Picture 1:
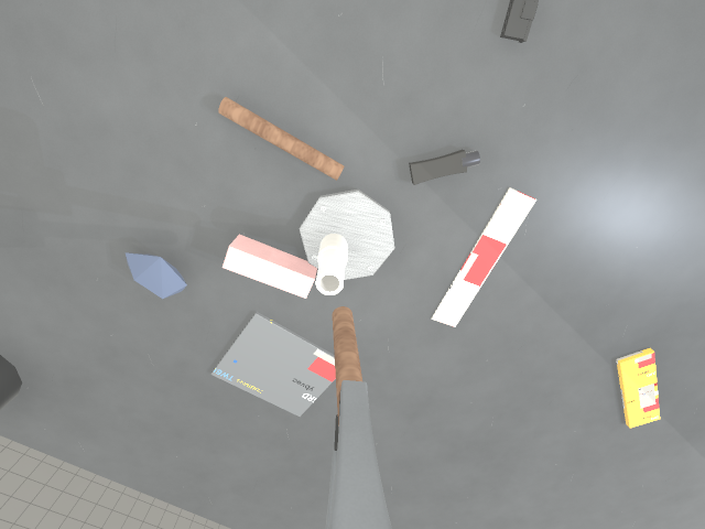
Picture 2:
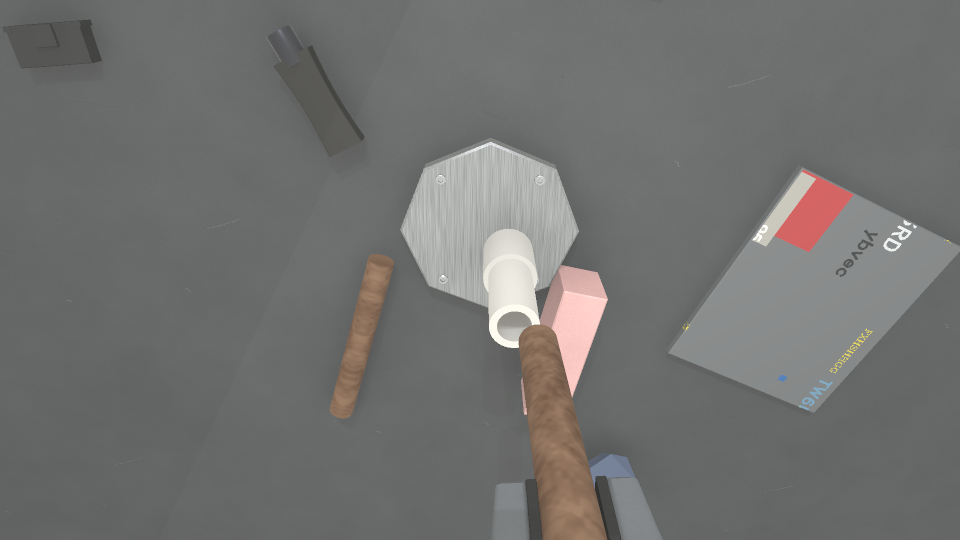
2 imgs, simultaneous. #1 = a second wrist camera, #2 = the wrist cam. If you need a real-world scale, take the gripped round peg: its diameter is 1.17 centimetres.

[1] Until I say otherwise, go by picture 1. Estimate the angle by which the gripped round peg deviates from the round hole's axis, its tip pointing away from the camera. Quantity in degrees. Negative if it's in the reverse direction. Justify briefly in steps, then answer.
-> Tip at x=342, y=315
30 mm back along its center line: x=346, y=350
If it were straight, that would be at x=341, y=349
The difference has a component of 0.7 px away from the camera
At about 1.61 px/mm, that's 0.7 / 1.61 = 0.4 mm
Its rear end leans asin(0.4 / 30) = 1° that way, so its tip points toward the camera
So: -1

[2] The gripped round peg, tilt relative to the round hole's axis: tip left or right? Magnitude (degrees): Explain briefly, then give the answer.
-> Tip at x=342, y=315
30 mm back along its center line: x=346, y=350
If it were straight, that would be at x=341, y=349
The difference has a component of 5.1 px right
At about 2.03 px/mm, that's 5.1 / 2.03 = 2.5 mm
Its rear end leans asin(2.5 / 30) = 5° that way, so its tip points left
So: left, 5°

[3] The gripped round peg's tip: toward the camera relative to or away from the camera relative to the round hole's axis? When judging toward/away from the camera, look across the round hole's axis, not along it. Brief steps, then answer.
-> Picture 1: tip at x=342, y=315, round hole at x=329, y=283
Picture 2: tip at x=537, y=341, round hole at x=514, y=326
Let g be the gap along the axis, d the offset away from picture 1's camera, and s the offset to the right in picture 1
s ≈ 9.0 mm
In picture 1 it looks 17.2 mm out along the axis: 0.48 g + 0.88 d - 0.04 s = 17.2
In picture 2 it looks 6.6 mm across the axis (right is positive): 1.0 d - 0.02 s = 6.6
Solving: g = 24.2 mm, d = 6.8 mm
So: away

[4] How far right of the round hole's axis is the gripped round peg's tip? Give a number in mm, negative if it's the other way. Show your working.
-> Tip at x=342, y=315, round hole at x=329, y=283
Gap along the axis ≈ 24.2 mm
Pushed straight in, it lands at x=343, y=293
Its miss has a component of 14.2 px right
Scale that way ≈ 1.58 px/mm
Offset = 14.2 / 1.58 = 9.0 mm
So: 9.0

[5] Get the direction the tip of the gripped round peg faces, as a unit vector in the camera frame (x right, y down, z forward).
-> [-0.11, -0.45, 0.89]

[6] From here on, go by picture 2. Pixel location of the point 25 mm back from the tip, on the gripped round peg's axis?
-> x=546, y=387

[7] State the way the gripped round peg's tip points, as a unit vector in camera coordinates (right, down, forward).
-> [0.00, -0.37, 0.93]

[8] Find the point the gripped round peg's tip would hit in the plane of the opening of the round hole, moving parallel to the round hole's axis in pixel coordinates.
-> x=532, y=302

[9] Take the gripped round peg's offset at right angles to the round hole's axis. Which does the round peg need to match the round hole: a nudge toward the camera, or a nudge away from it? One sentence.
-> It needs a nudge away from the camera.

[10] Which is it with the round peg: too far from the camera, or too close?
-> Too close to the camera, 8.9 mm.
